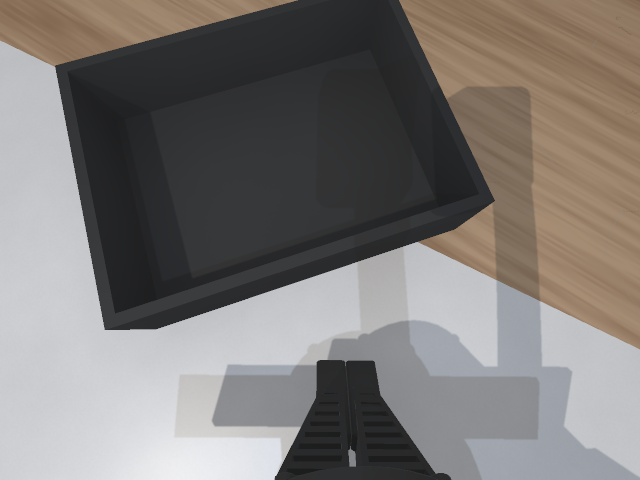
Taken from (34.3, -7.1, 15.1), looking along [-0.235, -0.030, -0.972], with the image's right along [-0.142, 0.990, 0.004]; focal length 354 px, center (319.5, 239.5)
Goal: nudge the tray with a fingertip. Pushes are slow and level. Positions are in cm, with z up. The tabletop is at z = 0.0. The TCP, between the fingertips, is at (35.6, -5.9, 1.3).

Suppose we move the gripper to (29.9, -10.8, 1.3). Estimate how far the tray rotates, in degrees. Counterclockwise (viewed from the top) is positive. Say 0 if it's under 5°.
-21
